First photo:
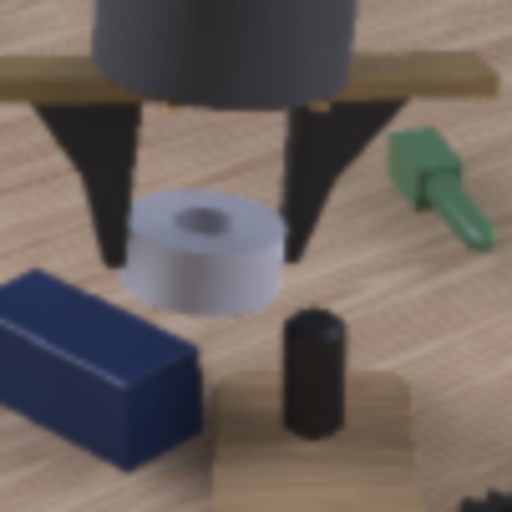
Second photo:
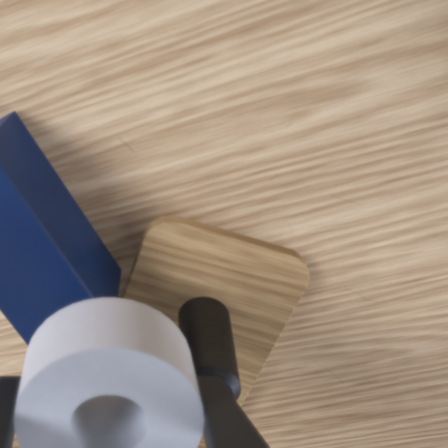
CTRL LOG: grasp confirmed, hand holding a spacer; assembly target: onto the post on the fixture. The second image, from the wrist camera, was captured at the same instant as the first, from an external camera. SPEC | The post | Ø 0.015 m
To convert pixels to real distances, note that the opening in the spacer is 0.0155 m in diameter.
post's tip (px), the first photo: [314, 319]
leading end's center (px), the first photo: [199, 283]
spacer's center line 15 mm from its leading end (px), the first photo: [205, 225]
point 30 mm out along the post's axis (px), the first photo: [315, 206]
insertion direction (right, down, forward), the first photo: [0.01, 0.87, 0.49]
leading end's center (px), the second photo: [108, 366]
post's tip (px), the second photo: [210, 395]
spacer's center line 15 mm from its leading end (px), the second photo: [108, 421]
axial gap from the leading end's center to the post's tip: 6 mm
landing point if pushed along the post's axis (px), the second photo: [111, 346]
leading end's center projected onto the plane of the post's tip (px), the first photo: [199, 307]

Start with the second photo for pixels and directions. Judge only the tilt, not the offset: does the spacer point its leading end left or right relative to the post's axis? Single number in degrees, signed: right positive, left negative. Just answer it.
-7

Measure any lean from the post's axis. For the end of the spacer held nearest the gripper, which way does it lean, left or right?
right

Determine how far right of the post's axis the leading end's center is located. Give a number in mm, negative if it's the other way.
-24

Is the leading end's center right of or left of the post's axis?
left

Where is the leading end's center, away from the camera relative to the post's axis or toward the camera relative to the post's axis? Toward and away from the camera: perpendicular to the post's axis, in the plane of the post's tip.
toward

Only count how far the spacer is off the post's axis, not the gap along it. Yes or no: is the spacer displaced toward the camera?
Yes

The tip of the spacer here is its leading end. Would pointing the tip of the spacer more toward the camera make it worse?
No

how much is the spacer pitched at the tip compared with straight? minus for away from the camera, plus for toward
-3°
